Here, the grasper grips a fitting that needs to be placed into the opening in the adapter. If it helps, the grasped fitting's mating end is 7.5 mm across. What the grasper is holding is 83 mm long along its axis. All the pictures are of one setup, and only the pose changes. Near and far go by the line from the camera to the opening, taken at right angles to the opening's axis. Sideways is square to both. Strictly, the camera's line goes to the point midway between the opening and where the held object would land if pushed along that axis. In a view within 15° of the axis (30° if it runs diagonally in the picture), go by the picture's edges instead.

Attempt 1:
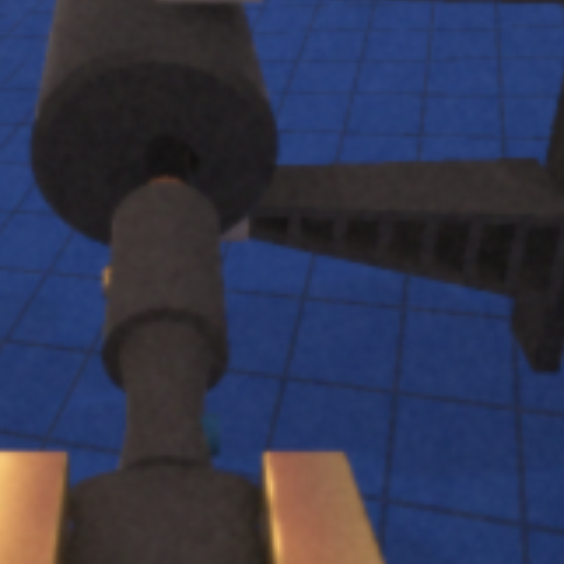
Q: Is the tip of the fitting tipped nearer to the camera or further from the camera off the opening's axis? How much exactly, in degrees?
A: 0°

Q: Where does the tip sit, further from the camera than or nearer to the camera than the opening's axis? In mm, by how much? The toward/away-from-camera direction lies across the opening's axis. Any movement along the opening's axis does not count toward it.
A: Nearer, 3.1 mm
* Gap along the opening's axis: 2.0 mm

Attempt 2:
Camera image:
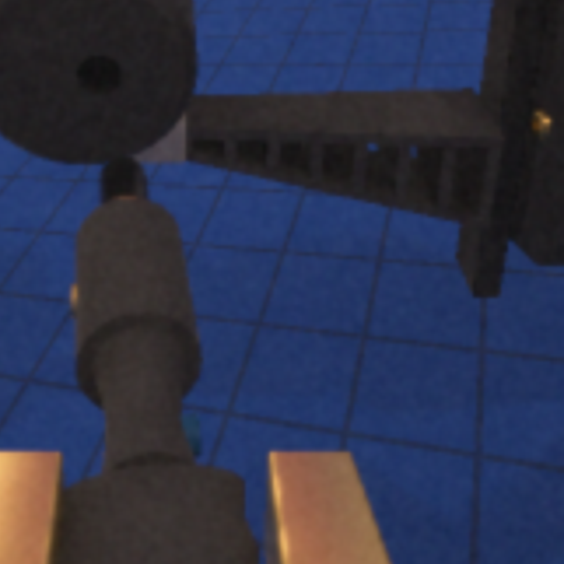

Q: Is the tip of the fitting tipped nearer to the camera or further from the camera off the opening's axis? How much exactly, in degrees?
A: Further, 4°

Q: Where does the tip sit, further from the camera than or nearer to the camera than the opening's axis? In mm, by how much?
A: Further, 8.9 mm
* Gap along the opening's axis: 14.9 mm

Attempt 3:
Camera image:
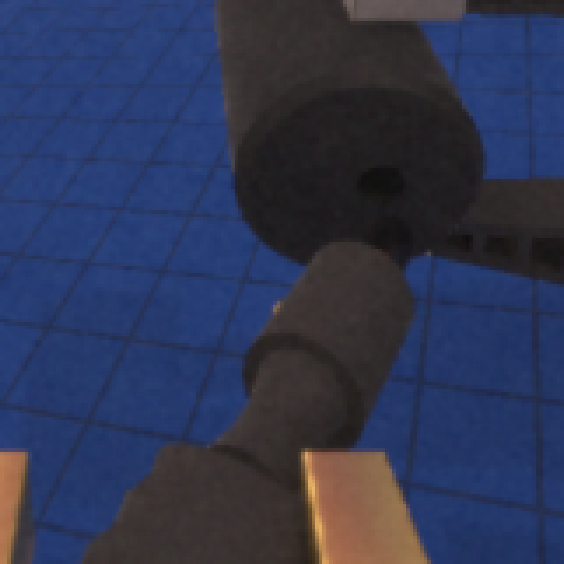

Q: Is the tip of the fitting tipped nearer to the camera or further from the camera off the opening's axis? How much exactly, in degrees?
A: Further, 22°

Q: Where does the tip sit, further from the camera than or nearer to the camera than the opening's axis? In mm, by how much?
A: Further, 2.8 mm
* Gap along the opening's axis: 8.2 mm

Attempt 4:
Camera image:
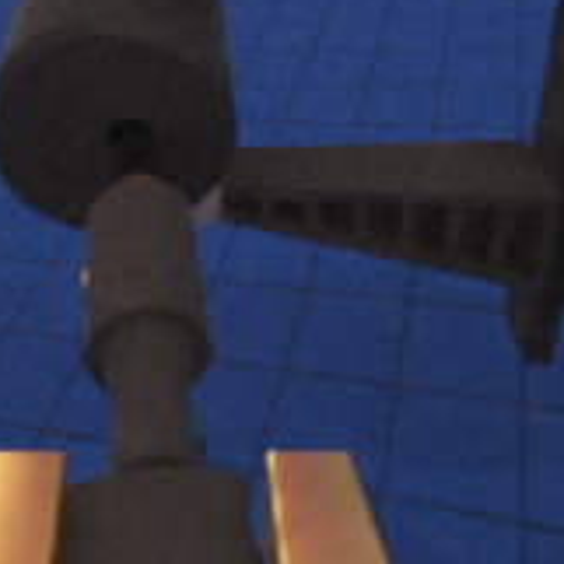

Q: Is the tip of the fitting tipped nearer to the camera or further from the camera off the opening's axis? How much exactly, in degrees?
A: Nearer, 1°

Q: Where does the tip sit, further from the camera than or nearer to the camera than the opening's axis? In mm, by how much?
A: Further, 1.6 mm
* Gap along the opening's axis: 0.4 mm

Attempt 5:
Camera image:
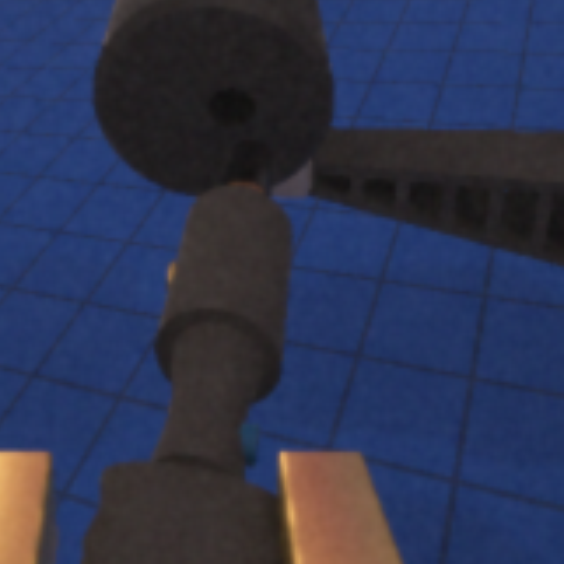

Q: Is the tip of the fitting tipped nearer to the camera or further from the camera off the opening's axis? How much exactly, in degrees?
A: 0°

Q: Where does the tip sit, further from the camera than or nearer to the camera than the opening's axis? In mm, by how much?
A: Further, 3.4 mm
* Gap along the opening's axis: 8.7 mm

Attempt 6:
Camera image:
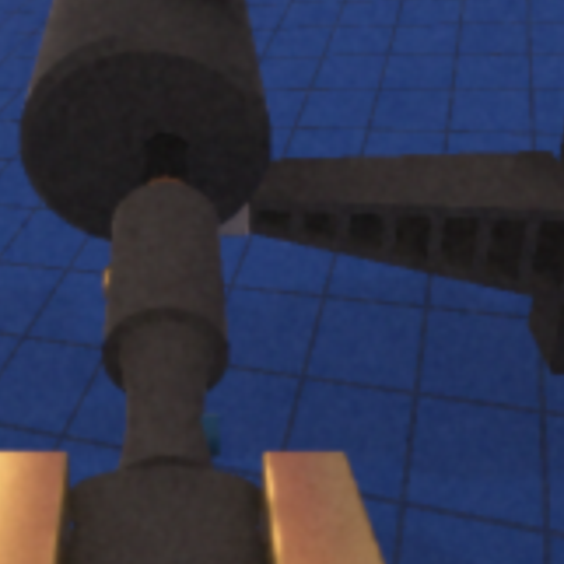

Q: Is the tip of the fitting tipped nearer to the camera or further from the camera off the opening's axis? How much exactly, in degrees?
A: 0°

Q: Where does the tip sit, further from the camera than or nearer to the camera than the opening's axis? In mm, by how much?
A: 0.0 mm
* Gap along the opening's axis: 0.2 mm

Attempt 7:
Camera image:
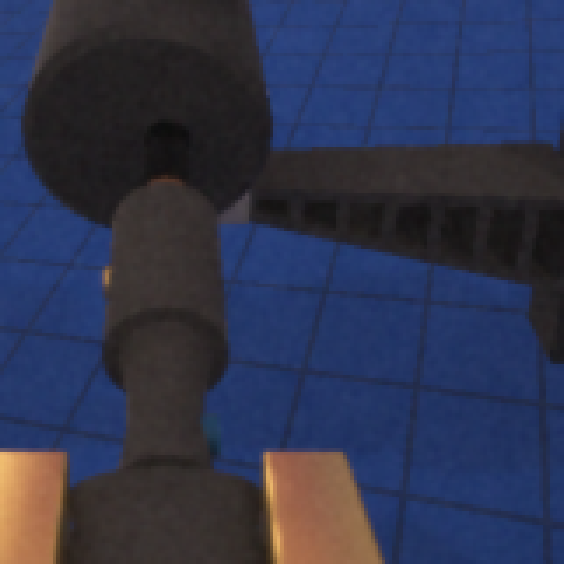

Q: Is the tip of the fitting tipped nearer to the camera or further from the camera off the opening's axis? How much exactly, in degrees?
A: 0°

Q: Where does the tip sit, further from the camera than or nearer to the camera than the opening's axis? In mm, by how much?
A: Further, 1.3 mm
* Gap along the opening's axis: 1.8 mm

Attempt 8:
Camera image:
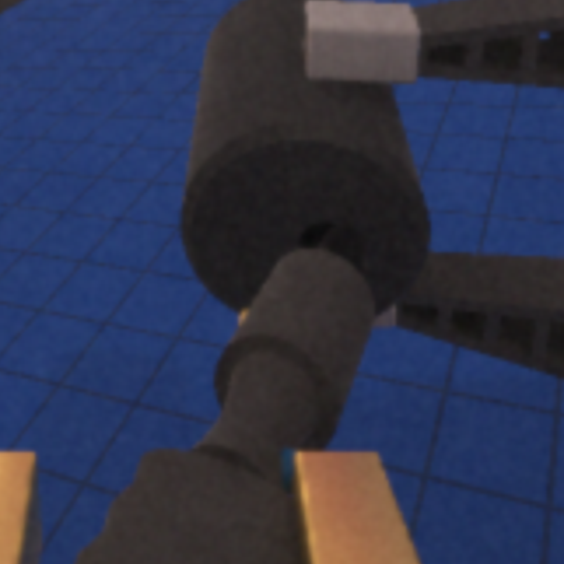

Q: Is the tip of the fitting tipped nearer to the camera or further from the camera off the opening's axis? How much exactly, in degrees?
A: Further, 13°

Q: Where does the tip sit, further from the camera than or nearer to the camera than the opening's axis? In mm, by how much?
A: Nearer, 2.1 mm
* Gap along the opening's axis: 4.2 mm
